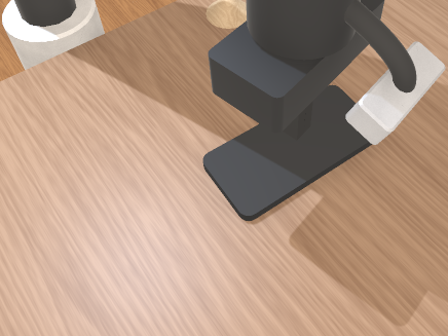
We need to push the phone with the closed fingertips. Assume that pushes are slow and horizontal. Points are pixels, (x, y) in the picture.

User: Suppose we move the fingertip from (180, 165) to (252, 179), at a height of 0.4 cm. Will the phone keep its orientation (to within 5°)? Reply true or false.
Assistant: false
